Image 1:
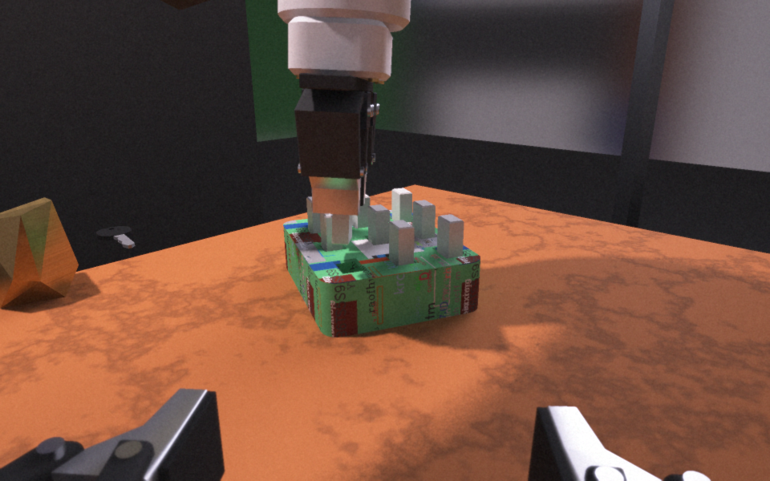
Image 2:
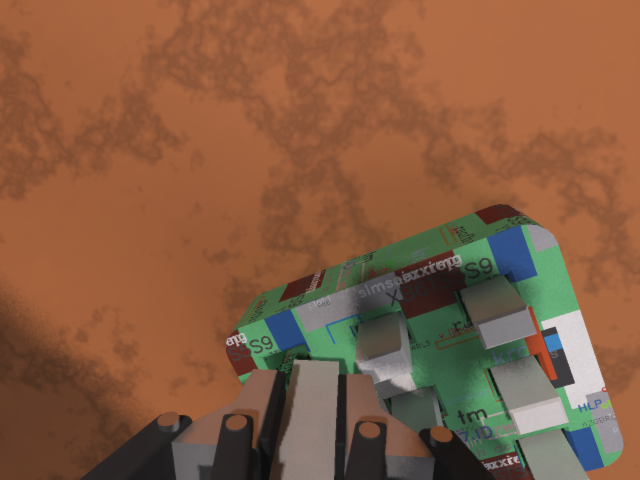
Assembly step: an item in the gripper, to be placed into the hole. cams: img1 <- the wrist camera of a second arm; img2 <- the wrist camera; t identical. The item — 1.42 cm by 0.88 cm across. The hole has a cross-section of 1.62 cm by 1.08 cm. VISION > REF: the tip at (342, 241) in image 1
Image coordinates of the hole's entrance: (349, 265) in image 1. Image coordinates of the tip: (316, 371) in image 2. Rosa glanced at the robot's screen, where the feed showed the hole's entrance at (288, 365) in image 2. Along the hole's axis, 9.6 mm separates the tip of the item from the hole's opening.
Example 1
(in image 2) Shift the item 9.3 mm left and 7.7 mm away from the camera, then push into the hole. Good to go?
No. Swing the item's tail end 4.0° left, pivoting on its tip. Roll it 25.0° counterclockwise, as seen from its tail end. Then make that move, and push it straight in.
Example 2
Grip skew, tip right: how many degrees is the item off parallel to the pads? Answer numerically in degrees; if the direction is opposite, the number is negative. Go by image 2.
0.0
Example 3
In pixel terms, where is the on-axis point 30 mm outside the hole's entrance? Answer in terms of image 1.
(347, 210)
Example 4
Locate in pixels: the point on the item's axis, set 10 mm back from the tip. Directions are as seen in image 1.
(342, 223)
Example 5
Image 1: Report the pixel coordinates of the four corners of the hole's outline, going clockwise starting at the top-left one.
(335, 262), (354, 259), (364, 269), (343, 272)
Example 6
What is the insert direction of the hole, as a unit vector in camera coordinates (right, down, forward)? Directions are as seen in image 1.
[0.00, 0.95, 0.32]
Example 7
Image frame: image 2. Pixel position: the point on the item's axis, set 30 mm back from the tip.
(307, 443)
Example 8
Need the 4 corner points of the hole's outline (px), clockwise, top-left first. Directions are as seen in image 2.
(261, 359), (303, 345), (316, 371), (275, 385)
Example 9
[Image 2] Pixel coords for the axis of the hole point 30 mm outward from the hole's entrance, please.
(267, 424)
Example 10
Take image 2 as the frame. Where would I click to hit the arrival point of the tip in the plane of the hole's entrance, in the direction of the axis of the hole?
(320, 355)
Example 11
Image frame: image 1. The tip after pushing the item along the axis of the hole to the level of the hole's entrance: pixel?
(342, 258)
